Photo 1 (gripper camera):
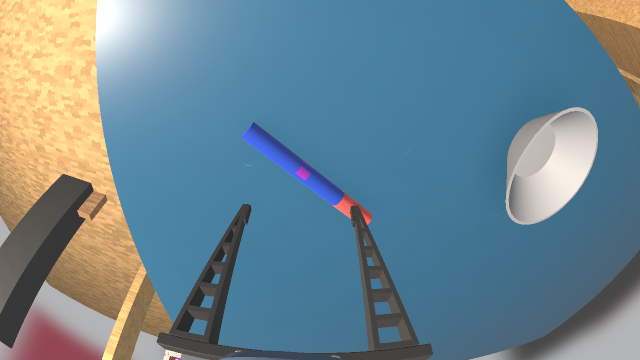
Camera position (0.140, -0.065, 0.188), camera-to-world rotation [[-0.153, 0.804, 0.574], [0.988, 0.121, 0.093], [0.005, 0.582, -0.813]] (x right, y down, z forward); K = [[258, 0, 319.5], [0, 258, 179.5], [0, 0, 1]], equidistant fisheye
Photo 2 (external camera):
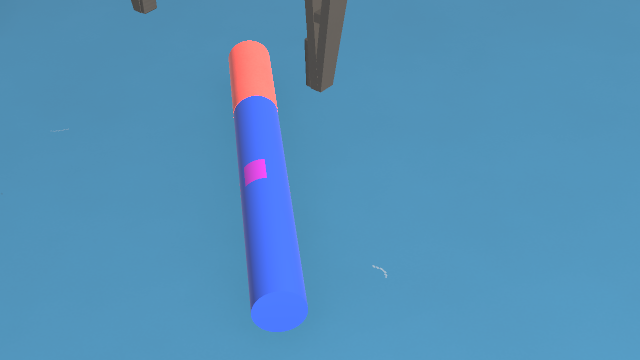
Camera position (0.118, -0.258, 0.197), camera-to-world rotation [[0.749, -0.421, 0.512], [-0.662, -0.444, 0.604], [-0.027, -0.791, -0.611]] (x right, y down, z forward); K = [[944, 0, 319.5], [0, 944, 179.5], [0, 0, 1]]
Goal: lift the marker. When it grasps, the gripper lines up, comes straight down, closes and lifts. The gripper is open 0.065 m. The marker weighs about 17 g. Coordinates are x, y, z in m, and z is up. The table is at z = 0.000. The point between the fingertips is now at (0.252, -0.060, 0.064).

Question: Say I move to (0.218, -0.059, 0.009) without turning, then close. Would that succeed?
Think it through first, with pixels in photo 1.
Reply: Open fingertips: (267, 124) and (353, 125)
Their height above the table: 0.009 m
Way in: clear.
Between the pads: nothing. They close 0.006 m to the side of it.
Answer: No.
